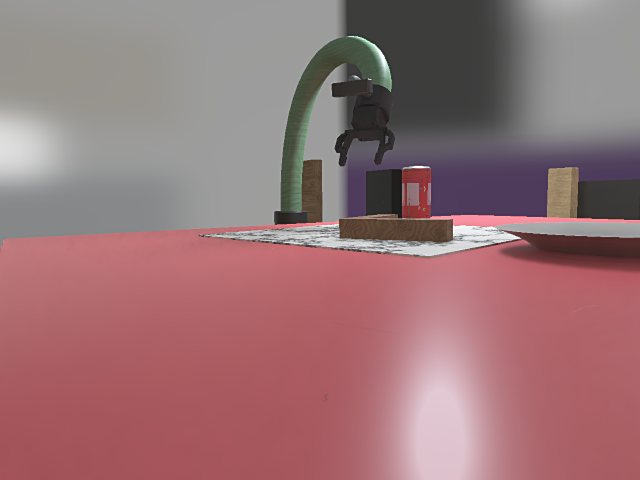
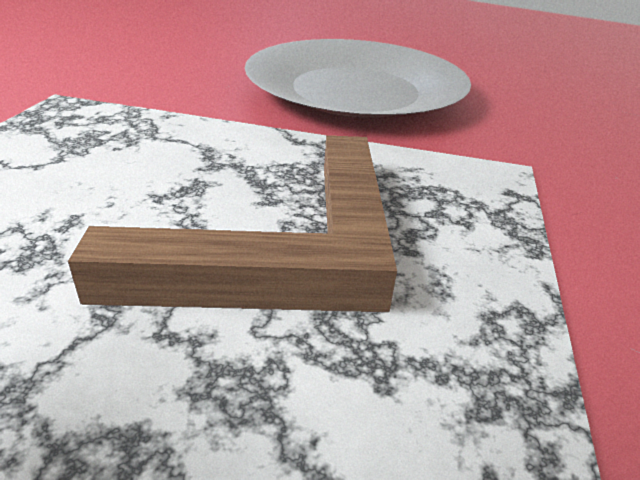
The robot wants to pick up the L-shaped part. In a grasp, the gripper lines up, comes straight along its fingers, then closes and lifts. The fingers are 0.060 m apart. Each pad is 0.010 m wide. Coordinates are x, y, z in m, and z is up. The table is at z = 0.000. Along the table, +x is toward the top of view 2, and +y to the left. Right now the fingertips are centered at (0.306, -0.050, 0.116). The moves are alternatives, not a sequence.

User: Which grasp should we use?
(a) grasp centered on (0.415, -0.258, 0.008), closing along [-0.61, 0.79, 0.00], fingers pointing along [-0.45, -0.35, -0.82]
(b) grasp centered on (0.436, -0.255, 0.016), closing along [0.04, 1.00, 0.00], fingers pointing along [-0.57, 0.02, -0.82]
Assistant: (b)

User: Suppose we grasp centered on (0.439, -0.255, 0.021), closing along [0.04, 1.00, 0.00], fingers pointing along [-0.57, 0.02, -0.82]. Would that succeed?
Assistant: Yes

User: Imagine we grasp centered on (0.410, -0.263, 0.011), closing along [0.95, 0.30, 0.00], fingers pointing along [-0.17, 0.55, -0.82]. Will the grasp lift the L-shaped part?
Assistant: No.

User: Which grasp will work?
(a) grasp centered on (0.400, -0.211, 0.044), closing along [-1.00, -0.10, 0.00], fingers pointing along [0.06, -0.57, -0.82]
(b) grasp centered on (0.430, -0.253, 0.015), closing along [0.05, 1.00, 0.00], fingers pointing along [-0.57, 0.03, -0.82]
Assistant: (b)

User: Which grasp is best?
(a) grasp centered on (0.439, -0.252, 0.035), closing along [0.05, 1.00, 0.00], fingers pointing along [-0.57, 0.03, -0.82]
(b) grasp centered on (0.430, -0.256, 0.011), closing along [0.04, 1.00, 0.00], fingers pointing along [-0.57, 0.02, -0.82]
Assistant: (b)
